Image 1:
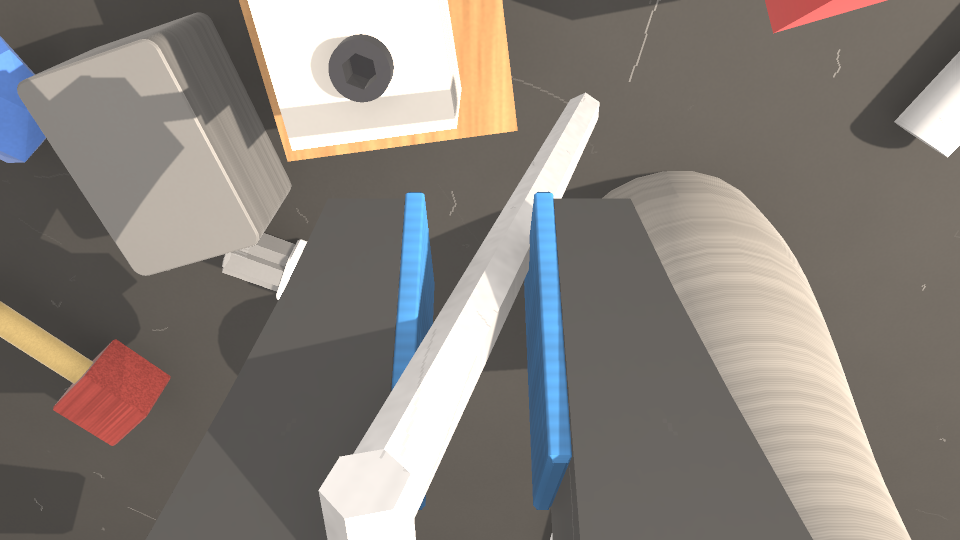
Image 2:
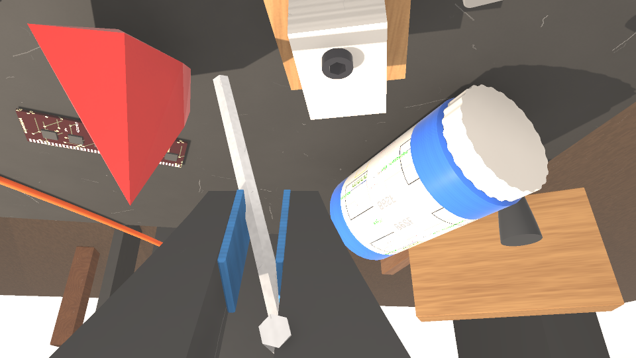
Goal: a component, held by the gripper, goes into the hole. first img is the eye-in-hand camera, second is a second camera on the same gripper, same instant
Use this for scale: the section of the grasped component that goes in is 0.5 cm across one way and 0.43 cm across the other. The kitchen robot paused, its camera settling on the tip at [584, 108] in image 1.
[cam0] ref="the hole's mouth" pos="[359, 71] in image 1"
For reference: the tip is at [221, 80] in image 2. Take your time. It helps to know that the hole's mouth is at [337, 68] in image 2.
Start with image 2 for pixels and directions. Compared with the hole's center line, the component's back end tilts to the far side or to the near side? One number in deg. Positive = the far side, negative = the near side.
-3
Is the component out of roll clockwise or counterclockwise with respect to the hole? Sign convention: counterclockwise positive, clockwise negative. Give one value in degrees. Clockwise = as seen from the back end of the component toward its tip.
-8
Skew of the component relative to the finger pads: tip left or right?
Left
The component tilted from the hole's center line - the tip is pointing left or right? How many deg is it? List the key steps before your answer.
Tip at [221, 80]
50 mm back along its center line: [260, 238]
If it were straight, that would be at [199, 248]
The difference has a component of 60.6 px right
At about 4.39 px/mm, that's 60.6 / 4.39 = 13.8 mm
Its back end leans asin(13.8 / 50) = 16° that way, so its tip points left
Answer: Left, 16°
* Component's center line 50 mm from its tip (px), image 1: [490, 284]
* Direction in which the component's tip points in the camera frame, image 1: [0.29, -0.49, 0.82]
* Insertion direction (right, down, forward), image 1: [0.01, -0.50, 0.86]
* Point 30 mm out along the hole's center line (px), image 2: [341, 153]
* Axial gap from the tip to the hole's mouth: 7.1 mm
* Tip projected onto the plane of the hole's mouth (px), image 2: [223, 61]
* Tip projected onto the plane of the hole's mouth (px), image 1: [578, 94]
